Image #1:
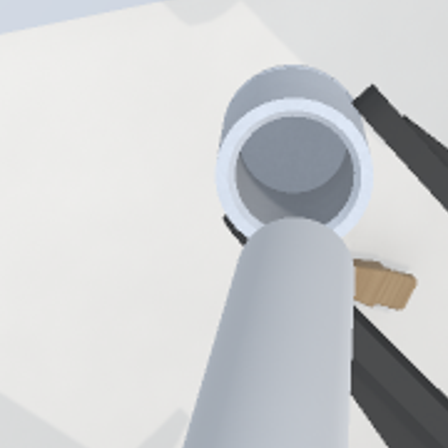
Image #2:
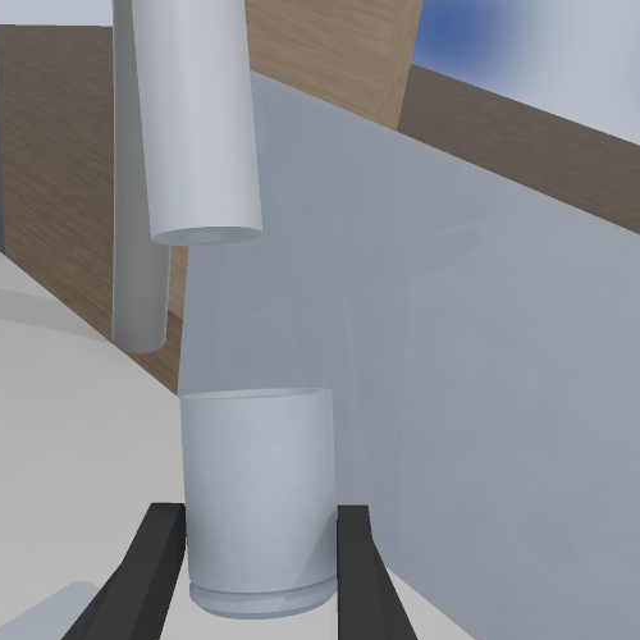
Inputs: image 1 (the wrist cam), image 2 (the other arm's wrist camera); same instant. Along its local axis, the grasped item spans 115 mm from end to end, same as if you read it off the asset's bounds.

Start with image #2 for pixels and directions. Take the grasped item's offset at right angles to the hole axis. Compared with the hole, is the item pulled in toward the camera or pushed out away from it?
Pulled in

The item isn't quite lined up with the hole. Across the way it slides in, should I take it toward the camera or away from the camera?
away

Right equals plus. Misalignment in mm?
-6 mm

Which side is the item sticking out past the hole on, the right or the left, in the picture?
left

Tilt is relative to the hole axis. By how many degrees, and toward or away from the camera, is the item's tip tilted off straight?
2.5 degrees, toward the camera.

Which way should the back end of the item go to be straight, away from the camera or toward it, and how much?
Toward the camera, 2.5 degrees.

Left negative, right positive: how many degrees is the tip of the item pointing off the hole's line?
1.9°

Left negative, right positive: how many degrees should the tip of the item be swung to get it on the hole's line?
-1.9°

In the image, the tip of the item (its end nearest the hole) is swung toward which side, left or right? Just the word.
right
